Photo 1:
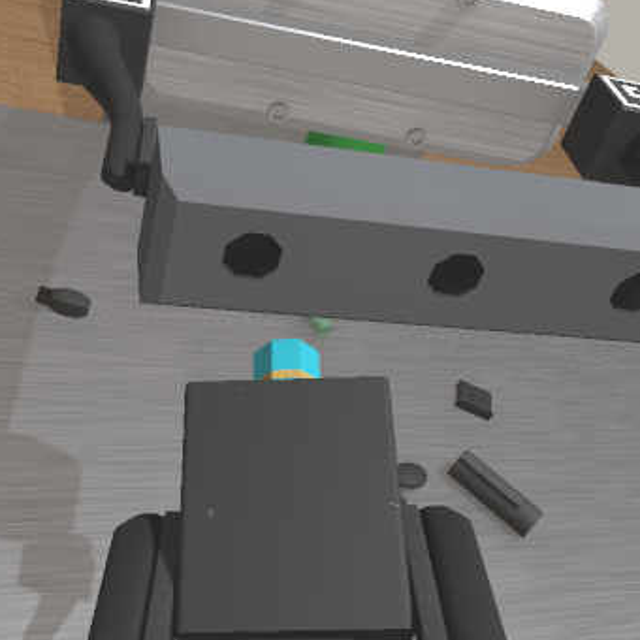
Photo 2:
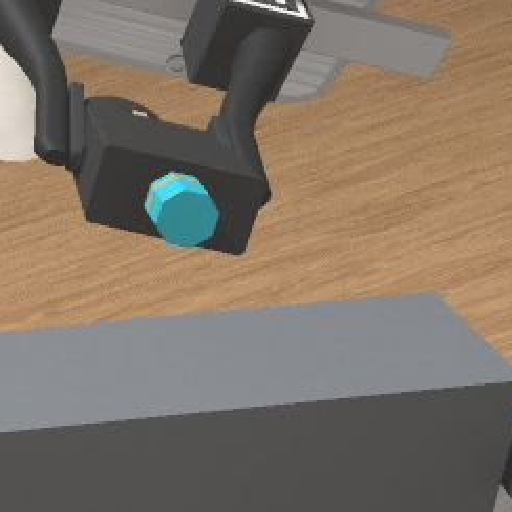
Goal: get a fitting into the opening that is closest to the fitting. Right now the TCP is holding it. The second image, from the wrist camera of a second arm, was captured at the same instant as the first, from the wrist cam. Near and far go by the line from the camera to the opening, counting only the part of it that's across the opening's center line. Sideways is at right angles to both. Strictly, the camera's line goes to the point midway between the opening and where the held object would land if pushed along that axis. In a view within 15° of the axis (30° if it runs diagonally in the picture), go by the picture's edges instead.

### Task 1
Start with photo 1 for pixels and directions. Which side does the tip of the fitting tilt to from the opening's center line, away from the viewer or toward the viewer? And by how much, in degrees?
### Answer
6° toward

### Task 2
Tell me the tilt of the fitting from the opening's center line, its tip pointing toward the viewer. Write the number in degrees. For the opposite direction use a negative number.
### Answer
+6

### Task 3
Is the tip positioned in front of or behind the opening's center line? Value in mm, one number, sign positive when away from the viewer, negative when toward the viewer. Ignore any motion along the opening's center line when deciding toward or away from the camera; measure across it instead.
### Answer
-4.5

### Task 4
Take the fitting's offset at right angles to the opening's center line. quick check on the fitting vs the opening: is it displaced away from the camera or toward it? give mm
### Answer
toward the camera, 4.5 mm

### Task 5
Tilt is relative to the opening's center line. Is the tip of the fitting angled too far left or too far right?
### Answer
Too far right
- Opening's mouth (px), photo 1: (252,256)
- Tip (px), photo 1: (286,358)
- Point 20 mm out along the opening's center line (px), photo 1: (273,353)
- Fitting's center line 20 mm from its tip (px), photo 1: (290,515)
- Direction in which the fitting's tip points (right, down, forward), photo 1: [0.00, -0.72, 0.70]
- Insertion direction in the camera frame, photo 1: [-0.14, -0.62, 0.77]
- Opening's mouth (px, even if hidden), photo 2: (263,381)
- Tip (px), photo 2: (187,219)
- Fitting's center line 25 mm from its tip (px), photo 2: (149,163)
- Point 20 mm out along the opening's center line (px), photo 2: (197,277)
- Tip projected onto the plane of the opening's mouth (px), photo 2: (272,341)
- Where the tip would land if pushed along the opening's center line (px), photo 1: (256,230)

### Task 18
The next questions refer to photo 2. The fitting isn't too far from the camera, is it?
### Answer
No, it isn't.

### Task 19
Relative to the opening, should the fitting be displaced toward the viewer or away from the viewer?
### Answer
Away from the viewer

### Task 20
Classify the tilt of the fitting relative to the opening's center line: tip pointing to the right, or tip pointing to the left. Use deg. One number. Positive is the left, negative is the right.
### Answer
+1
